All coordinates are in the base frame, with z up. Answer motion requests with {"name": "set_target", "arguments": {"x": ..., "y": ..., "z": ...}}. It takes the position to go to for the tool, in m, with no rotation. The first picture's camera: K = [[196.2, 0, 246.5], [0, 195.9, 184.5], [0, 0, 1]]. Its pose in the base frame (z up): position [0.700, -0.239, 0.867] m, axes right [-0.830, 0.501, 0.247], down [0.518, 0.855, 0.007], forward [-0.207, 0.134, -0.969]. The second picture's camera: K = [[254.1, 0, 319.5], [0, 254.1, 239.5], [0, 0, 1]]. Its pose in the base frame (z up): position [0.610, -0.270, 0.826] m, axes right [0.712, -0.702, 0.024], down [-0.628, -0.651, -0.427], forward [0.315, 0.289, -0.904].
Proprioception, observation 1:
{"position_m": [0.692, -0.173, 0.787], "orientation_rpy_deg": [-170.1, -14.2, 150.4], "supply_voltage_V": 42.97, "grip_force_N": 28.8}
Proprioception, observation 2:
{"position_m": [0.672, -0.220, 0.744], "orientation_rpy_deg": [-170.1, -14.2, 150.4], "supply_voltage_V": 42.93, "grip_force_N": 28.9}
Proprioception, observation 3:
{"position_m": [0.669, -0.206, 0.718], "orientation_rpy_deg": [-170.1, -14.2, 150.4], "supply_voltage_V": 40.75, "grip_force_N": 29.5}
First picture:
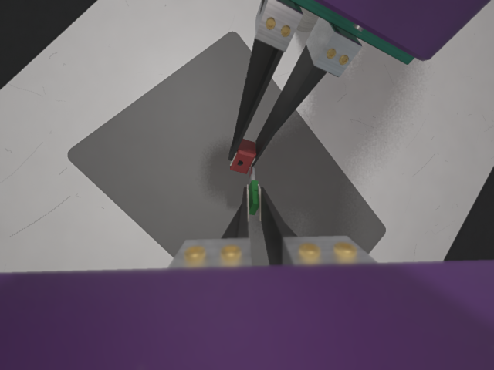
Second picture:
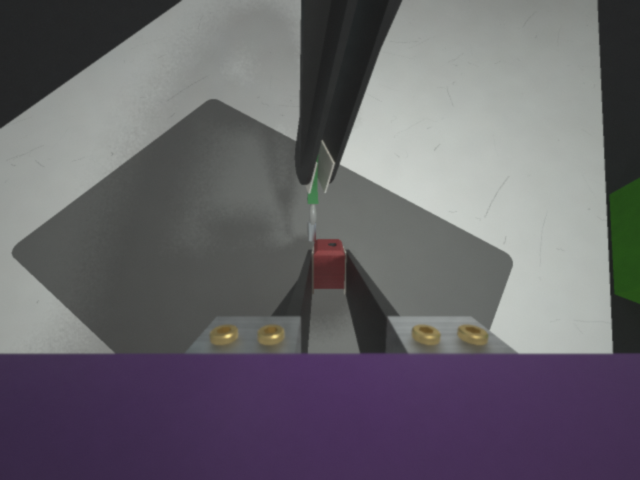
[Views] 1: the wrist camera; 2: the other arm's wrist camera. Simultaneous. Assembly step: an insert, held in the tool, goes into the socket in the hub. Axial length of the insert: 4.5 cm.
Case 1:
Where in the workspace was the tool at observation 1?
[0.692, -0.173, 0.787]
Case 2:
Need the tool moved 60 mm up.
{"name": "set_target", "arguments": {"x": 0.669, "y": -0.206, "z": 0.778}}
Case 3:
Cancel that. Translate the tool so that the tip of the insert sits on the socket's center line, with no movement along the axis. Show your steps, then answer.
Now at [0.669, -0.206, 0.718]
Move by [0.008, -0.009, 0.001]
x: 0.669 + 0.008 = 0.677
y: -0.206 - 0.009 = -0.215
z: 0.718 + 0.001 = 0.719
=> {"name": "set_target", "arguments": {"x": 0.677, "y": -0.215, "z": 0.719}}
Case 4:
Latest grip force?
29.5 N
